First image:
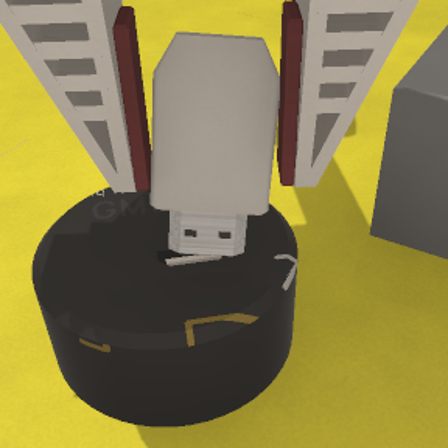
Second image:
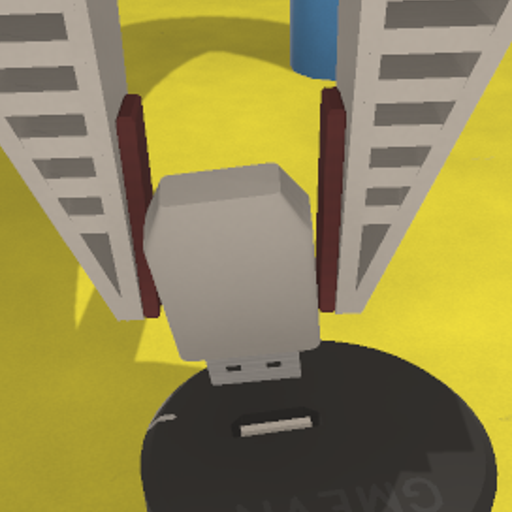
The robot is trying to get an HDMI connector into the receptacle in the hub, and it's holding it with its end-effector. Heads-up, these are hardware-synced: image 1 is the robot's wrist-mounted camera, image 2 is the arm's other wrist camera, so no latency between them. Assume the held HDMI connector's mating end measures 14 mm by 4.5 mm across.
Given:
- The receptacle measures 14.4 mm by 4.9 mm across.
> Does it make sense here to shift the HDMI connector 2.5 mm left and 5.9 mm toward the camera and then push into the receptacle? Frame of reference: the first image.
No. That move goes the wrong way. Swing the HDMI connector's top 7 degrees left and 16 degrees toward the camera, pivoting on its leading end. Turn it 9 degrees counterclockwise, as seen from its top. Move the HDMI connector 2.5 mm left and 5.9 mm away from the camera. Then push it straight in.
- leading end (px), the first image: (206, 250)
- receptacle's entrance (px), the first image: (193, 254)
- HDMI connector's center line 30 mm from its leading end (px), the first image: (216, 86)
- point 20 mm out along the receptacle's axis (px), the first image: (186, 169)
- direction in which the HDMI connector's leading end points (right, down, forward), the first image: [-0.07, 0.91, 0.42]
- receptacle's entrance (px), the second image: (275, 420)
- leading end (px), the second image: (256, 370)
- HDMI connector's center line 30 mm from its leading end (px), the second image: (229, 234)
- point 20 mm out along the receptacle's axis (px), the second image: (275, 316)
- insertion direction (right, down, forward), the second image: [0.03, 0.75, 0.66]
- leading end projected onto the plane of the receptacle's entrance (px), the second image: (257, 397)
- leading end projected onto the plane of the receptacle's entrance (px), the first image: (207, 273)

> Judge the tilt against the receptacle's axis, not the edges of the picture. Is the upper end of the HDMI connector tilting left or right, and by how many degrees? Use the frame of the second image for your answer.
Left, 5 degrees

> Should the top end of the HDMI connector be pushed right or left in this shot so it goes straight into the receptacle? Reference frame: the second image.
Right.
